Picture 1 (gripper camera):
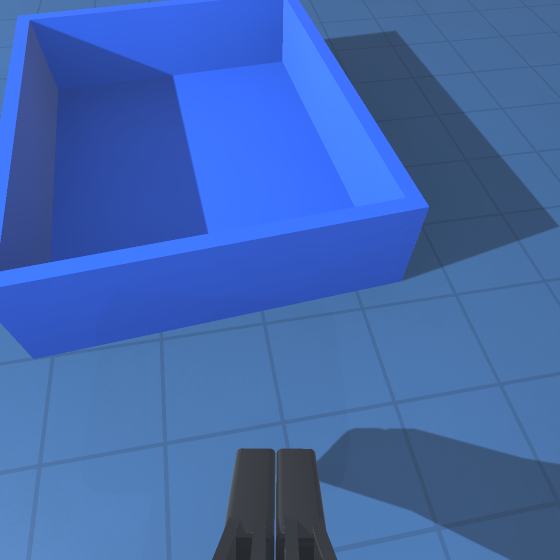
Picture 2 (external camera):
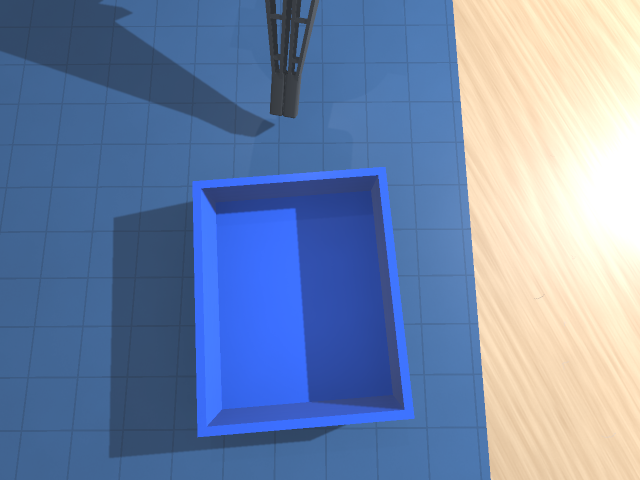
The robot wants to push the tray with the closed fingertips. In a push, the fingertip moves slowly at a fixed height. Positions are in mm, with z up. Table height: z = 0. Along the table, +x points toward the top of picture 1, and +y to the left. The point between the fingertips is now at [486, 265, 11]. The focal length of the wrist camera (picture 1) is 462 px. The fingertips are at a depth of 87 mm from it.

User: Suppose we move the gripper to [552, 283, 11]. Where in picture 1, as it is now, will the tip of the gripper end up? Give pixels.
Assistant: [210, 213]

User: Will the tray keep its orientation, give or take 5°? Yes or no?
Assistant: Yes
